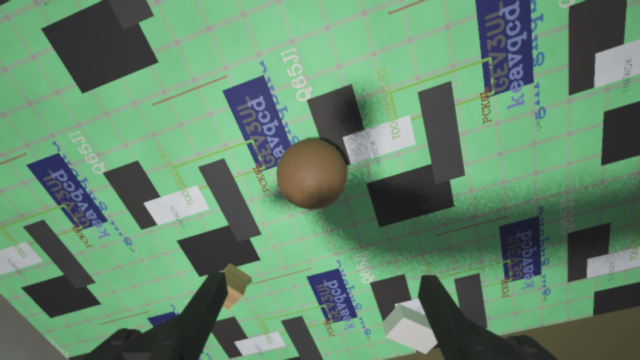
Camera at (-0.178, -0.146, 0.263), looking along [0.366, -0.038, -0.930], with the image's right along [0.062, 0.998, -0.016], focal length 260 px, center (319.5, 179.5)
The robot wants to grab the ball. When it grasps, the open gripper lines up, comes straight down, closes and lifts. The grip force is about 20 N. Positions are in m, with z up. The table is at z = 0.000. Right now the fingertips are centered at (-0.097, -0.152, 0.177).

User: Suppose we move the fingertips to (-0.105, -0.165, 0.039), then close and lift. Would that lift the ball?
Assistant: Yes.

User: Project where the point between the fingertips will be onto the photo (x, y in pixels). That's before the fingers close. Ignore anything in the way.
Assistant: (308, 166)

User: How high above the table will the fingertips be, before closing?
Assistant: 0.039 m
